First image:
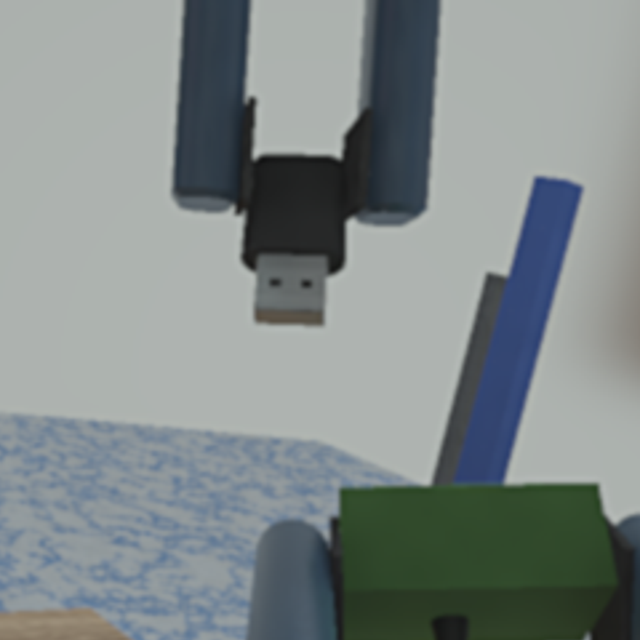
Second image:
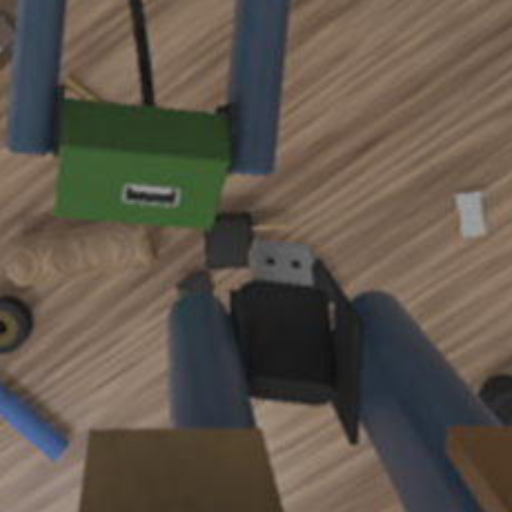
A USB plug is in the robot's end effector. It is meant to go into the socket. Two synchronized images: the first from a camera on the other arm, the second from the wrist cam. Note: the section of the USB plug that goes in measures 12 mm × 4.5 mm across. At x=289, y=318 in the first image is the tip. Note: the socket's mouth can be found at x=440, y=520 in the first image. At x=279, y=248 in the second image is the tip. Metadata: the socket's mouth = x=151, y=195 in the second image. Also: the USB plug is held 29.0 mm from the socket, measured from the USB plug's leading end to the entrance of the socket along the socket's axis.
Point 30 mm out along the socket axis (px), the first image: x=426, y=370
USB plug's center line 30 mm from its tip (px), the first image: x=297, y=185
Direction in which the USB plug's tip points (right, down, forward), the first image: [-0.04, 0.83, -0.55]
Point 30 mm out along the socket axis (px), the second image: x=152, y=294
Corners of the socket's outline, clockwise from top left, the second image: x=127, y=186, x=177, y=190, x=174, y=204, x=124, y=199
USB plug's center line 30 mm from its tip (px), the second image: x=287, y=371
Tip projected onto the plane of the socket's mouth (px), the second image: x=265, y=152
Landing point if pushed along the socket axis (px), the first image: x=290, y=472
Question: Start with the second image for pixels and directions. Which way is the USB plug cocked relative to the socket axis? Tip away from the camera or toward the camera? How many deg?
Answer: Away, 1 deg
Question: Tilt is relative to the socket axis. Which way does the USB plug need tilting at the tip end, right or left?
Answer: Left
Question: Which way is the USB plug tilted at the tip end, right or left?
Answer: Right
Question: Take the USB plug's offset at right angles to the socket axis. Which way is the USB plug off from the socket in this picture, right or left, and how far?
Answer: Right, 28.0 mm
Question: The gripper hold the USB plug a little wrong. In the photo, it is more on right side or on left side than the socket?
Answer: Right side
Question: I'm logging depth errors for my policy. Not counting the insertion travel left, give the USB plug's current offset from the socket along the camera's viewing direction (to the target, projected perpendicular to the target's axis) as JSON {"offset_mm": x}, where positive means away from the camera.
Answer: {"offset_mm": -11.9}
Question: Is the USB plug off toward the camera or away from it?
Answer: toward
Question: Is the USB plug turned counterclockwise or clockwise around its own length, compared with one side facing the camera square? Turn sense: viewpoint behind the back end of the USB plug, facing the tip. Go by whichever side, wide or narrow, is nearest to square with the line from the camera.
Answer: Clockwise
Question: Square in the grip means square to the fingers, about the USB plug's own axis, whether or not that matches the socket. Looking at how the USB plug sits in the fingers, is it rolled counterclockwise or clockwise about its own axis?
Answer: Clockwise
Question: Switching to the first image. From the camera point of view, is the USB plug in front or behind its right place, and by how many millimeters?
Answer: In front, 19.6 mm
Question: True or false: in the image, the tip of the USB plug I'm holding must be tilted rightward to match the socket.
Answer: True
